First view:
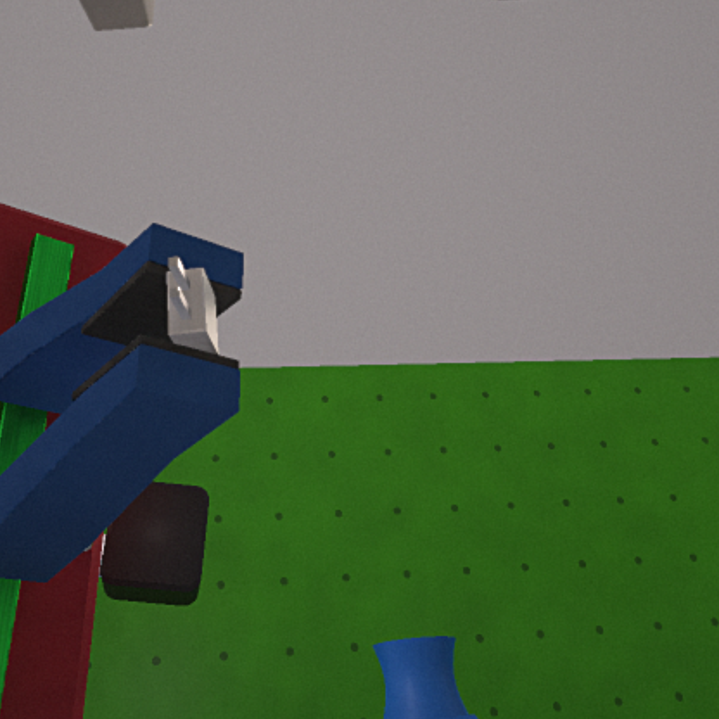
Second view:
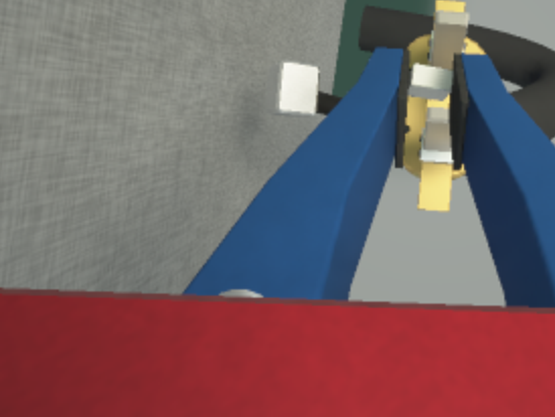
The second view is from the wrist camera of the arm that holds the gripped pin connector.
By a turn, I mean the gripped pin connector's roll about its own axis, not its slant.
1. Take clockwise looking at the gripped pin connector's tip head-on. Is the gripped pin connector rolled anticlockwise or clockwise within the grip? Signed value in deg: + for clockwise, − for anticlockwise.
-5
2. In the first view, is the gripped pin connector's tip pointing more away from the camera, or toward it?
Toward
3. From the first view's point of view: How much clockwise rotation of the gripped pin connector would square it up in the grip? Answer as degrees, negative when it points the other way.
5
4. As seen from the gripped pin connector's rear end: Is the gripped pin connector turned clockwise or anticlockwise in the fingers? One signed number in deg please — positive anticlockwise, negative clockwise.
-5
